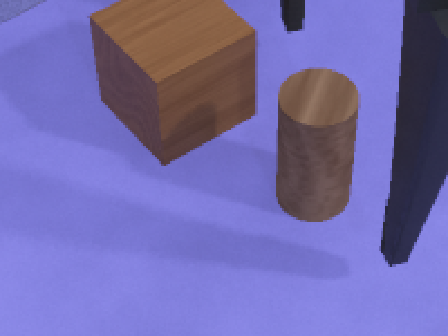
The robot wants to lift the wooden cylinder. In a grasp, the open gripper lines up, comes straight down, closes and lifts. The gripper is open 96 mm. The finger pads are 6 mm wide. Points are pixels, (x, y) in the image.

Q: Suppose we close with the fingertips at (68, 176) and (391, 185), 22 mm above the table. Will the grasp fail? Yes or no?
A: Yes
